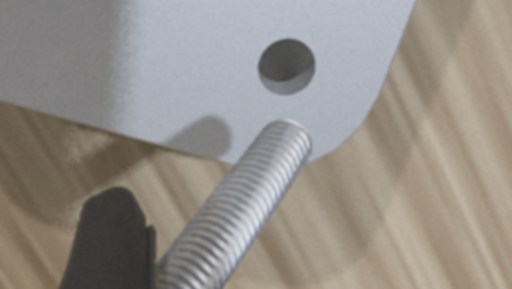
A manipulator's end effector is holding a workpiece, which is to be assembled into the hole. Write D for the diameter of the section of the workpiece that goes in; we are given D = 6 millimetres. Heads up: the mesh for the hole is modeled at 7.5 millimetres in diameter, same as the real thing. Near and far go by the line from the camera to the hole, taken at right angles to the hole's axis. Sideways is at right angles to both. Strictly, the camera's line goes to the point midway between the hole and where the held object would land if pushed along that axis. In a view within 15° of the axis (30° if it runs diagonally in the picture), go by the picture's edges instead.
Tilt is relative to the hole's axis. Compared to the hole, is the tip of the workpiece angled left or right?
Right.

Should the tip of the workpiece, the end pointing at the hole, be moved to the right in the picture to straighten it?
No

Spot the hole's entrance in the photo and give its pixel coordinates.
(286, 67)

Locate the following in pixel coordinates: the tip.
(286, 143)

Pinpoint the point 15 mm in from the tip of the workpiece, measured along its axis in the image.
(240, 207)

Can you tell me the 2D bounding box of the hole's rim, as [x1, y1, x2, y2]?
[257, 38, 315, 95]

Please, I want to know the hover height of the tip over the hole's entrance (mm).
29.1

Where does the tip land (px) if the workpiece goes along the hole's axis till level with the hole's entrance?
(263, 70)
